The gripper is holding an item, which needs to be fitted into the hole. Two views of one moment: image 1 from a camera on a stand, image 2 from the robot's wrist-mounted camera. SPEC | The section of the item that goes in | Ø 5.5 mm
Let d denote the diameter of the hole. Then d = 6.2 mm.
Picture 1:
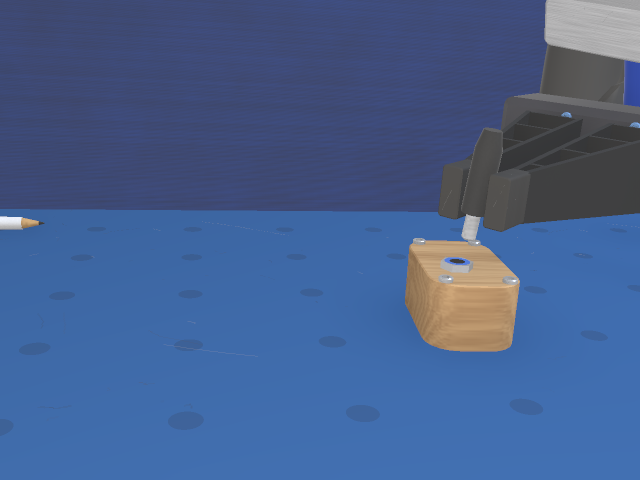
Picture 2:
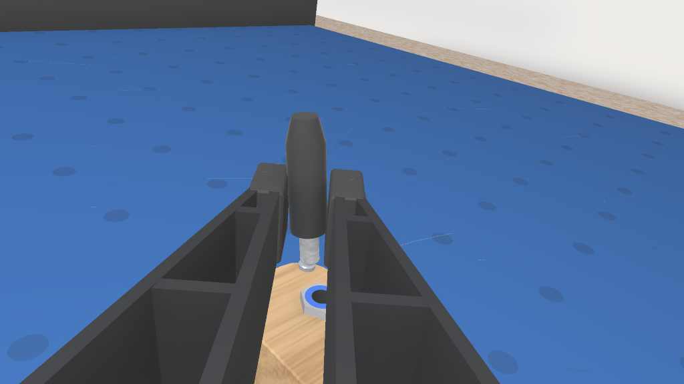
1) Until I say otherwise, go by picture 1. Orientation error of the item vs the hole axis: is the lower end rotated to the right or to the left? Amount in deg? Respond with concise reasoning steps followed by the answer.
Lower end at (468, 238)
30 mm back along its center line: (485, 164)
If it were straight, that would be at (476, 162)
The difference has a component of 9.1 px to the right
At about 2.73 px/mm, that's 9.1 / 2.73 = 3.3 mm
Its upper end leans asin(3.3 / 30) = 6° that way, so its lower end points to the left
Answer: Left, 6°

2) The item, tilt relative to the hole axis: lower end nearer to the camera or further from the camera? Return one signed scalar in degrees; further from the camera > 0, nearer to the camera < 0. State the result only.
+4

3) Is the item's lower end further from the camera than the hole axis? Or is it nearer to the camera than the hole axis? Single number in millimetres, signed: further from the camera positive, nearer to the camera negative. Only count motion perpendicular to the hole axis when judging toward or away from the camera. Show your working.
Picture 1: lower end at (468, 238), hole at (457, 261)
Picture 2: lower end at (309, 261), hole at (321, 296)
Let g be the gap along the axis, d the offset away from picture 1's camera, and s the offset to the right in picture 1
s ≈ 3.2 mm
In picture 1 it looks 9.0 mm out along the axis: 0.96 g + 0.29 d = 9.0
In picture 2 it looks 9.2 mm out along the axis: 0.76 g - 0.55 d - 0.34 s = 9.2
Solving: g = 10.6 mm, d = -4.1 mm
Answer: -4.1
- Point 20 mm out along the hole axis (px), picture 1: (462, 212)
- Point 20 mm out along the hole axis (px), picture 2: (330, 240)
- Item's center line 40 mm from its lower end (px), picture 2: (305, 128)
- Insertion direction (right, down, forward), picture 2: [-0.14, 0.88, 0.46]
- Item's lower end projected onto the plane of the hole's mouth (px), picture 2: (306, 290)
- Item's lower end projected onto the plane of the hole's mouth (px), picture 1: (465, 265)

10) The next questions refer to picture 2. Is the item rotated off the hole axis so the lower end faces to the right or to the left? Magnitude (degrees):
Right, 8°

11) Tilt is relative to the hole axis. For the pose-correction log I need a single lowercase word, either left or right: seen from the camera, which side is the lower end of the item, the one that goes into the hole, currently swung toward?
right
